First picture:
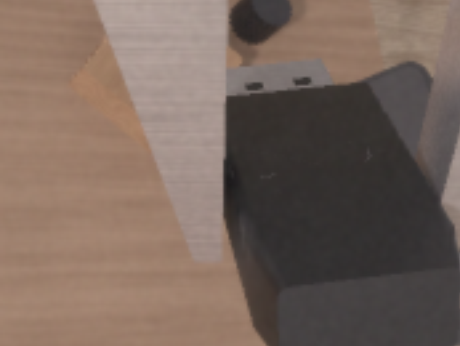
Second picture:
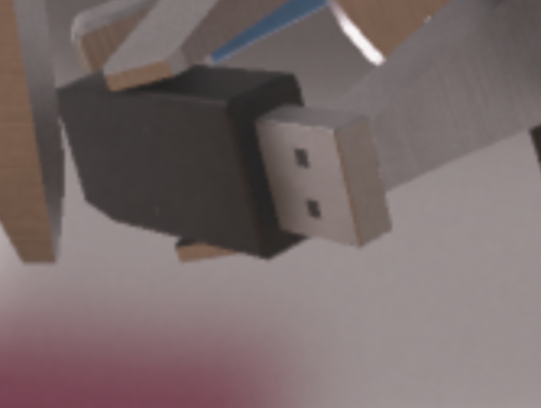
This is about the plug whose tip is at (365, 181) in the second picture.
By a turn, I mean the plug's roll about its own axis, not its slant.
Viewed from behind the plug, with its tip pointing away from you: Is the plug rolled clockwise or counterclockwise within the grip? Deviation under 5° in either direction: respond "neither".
neither

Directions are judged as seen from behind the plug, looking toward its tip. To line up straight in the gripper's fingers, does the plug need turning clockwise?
yes

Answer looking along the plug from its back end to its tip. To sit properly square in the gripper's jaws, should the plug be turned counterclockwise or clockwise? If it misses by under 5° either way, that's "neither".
neither
